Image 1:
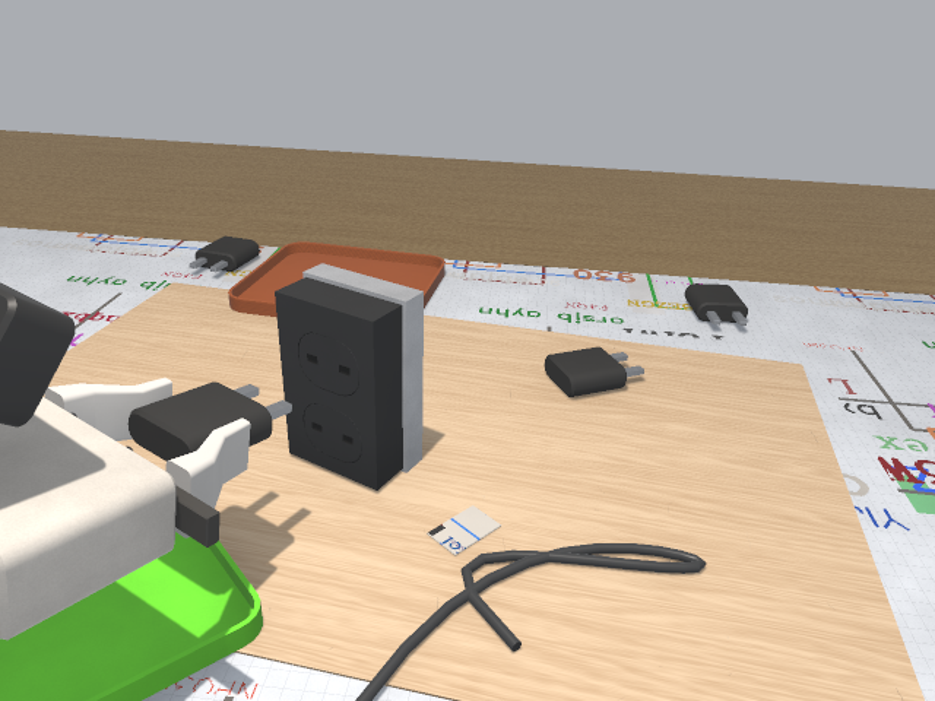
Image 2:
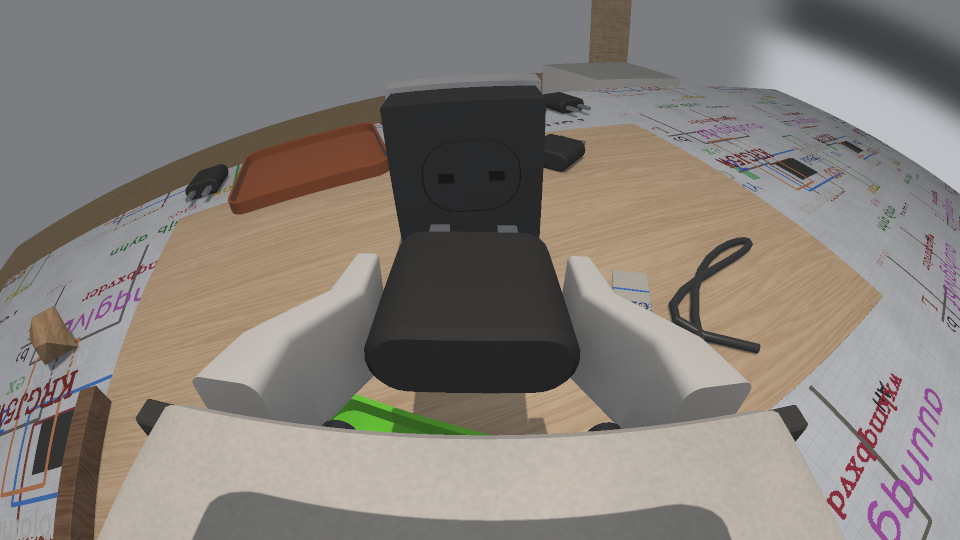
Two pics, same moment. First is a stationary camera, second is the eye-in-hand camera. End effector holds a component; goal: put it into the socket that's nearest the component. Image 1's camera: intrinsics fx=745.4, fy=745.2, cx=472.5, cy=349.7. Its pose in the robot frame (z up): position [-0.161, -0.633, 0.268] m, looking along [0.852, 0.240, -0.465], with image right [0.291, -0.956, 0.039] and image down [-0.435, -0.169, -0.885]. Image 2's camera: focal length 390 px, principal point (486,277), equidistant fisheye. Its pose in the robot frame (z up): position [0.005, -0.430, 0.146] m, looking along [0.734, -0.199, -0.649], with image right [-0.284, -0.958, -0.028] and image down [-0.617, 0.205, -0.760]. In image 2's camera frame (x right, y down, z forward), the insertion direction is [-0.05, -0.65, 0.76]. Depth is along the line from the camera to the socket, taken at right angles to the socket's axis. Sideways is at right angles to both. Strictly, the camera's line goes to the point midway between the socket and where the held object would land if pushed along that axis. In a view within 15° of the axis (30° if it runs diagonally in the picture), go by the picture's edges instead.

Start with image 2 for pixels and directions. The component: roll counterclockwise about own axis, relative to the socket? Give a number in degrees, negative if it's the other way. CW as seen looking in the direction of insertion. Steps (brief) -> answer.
Across its tip, its midline runs from (431,229) to (516,230)
Matched to the socket, that would run from (431,231) to (516,228)
So it's rolled about 4° clockwise
So: -4

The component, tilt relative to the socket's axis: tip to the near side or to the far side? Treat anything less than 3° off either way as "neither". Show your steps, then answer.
If it were straight, the component would be seen about 33° from end-on
It's seen about 25° from end-on
Its tail end leans 33 - 25 = 8° to the near side, so its tip points to the far side
So: far side

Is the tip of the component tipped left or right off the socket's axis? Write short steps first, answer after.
Tip at (473,229)
50 mm back along its center line: (472,325)
If it were straight, that would be at (479,347)
The difference has a component of 5.8 px left
At about 4.37 px/mm, that's 5.8 / 4.37 = 1.3 mm
Its tail end leans asin(1.3 / 50) = 1° that way, so its tip points right
So: right

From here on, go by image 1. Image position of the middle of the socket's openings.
(328,364)

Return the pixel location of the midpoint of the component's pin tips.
(271,397)

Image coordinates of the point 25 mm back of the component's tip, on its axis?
(231,413)

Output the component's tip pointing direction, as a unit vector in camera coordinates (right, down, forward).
[0.52, -0.24, 0.82]

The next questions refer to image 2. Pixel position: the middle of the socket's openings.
(471,177)

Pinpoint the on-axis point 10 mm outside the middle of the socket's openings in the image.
(471,188)

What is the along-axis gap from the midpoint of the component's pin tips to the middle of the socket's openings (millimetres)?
42.1

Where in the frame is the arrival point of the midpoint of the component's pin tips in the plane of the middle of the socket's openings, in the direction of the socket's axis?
(471,175)

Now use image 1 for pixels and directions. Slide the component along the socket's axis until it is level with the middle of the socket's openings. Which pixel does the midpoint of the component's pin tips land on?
(328,363)
